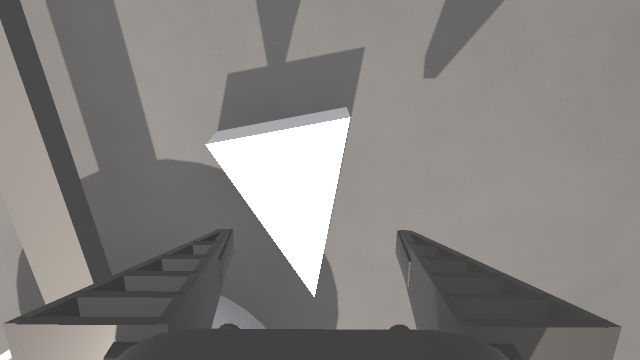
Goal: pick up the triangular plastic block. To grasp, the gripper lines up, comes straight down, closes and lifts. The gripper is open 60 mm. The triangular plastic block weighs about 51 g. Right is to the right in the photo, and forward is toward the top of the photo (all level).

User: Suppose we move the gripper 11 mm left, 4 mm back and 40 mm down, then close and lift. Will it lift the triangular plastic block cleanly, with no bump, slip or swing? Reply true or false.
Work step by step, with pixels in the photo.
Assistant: Open fingertips: (224, 209) and (356, 210)
Their height above the table: 13 mm
Way in: clear.
The fingers overlap it by 10 mm from their tips.
Width at the pads: 34 mm
Once gripped, the pads press on it about 20° from head-on.
Weight: about 51 g
Center of mass: (292, 182), 13 mm horizontally from the middle of where it's gripped
The pads can hold that.
Answer: true

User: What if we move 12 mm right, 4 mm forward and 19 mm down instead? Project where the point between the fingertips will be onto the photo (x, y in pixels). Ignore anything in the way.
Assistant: (343, 211)

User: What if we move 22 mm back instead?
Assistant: (315, 293)
